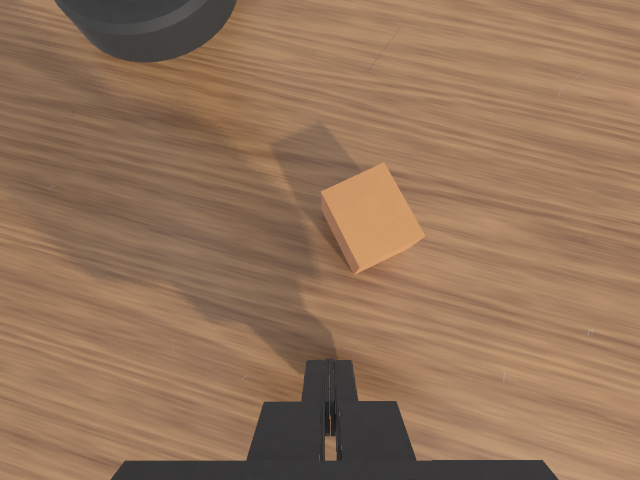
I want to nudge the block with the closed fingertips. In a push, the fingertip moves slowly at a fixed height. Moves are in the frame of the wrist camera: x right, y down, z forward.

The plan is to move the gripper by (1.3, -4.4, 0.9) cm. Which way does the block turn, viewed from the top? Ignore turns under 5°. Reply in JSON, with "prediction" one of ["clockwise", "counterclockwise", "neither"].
{"prediction": "neither"}

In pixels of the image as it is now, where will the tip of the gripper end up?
(358, 260)

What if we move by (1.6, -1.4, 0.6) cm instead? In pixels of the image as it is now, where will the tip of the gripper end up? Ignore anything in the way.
(366, 333)

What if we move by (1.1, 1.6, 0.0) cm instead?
(357, 412)
